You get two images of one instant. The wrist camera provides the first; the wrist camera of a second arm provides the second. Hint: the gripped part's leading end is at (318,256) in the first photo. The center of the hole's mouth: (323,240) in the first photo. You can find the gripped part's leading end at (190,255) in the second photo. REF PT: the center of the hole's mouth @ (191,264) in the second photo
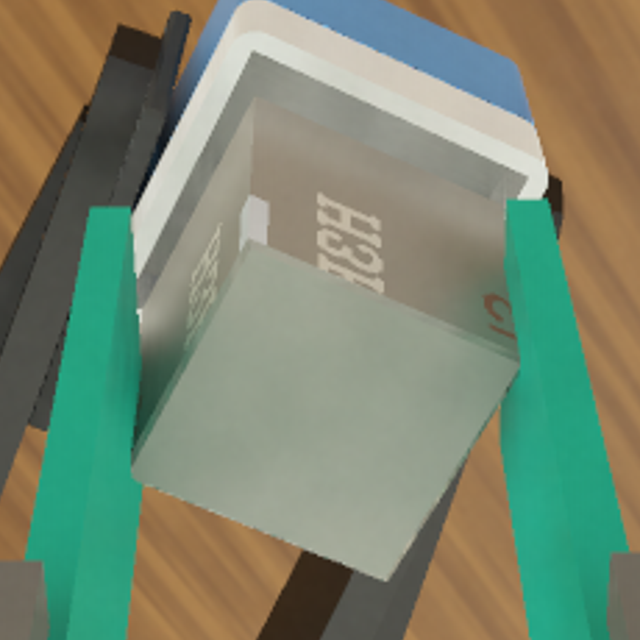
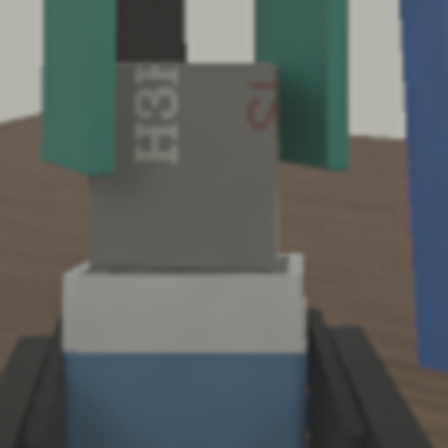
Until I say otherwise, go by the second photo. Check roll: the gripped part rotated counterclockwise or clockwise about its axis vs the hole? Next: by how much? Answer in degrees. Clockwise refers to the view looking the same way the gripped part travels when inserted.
0°

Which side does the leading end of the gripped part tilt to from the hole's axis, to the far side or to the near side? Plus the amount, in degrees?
4° to the far side

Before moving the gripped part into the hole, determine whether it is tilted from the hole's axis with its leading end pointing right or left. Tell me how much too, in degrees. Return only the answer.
1° left

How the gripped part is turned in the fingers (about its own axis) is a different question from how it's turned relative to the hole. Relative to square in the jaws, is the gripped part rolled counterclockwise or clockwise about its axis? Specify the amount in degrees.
27° clockwise

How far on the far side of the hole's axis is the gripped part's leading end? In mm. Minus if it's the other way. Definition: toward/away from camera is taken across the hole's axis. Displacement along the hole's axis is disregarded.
-1.0

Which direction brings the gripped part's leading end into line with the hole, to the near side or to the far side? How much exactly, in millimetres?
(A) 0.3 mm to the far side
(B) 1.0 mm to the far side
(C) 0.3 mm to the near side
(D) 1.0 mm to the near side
B
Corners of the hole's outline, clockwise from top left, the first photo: (252,50), (529,177), (389,417), (124,302)
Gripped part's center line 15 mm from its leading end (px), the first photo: (319,353)
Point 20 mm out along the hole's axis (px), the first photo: (326,354)
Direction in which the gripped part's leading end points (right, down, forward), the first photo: [0.03, -0.47, 0.88]
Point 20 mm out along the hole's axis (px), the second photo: (188,104)
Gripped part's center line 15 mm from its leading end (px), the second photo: (190,135)
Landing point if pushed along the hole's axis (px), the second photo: (190,264)
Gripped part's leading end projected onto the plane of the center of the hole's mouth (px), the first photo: (318,250)

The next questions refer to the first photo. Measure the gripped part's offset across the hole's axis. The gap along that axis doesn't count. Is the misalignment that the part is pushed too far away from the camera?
Yes
